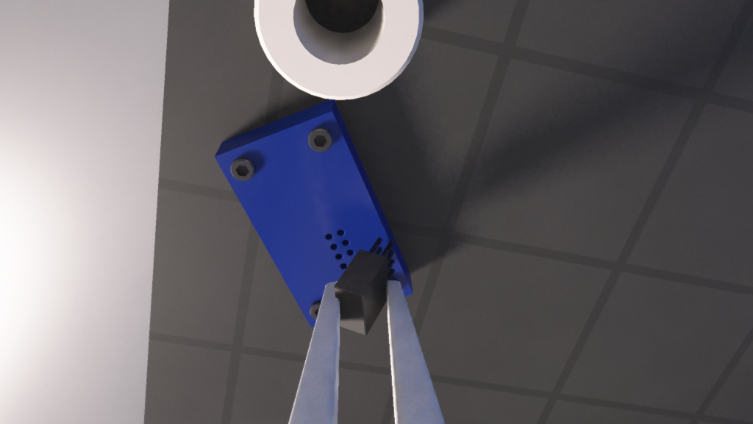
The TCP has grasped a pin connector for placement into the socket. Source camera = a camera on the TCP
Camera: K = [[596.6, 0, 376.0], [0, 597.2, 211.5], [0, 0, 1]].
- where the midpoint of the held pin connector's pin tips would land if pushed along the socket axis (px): (386, 250)
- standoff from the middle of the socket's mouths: 2 mm
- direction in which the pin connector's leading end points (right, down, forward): [0.42, -0.59, 0.69]

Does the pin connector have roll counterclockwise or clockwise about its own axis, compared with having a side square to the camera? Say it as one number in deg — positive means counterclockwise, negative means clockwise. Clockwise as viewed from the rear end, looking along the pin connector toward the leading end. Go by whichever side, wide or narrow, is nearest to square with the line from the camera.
+24.8
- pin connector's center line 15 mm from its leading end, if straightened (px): (389, 286)
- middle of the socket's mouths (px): (342, 249)
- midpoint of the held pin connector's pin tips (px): (386, 254)
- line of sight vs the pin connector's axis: 49.2°

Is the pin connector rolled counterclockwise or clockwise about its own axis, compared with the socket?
clockwise

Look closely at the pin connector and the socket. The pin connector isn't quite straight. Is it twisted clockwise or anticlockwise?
clockwise

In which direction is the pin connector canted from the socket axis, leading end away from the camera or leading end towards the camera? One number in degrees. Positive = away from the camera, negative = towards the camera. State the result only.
-11.7

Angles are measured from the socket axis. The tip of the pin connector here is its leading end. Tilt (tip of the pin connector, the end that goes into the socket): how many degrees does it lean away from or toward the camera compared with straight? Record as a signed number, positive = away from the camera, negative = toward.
-11.7°

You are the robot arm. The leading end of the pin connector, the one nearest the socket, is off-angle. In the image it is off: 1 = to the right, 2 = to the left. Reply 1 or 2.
1
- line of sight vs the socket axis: 32.2°

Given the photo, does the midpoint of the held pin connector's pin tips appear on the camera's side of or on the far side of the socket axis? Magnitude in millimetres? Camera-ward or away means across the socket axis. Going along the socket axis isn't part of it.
1 mm to the far side

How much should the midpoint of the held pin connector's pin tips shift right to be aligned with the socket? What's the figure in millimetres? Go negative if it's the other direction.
-12
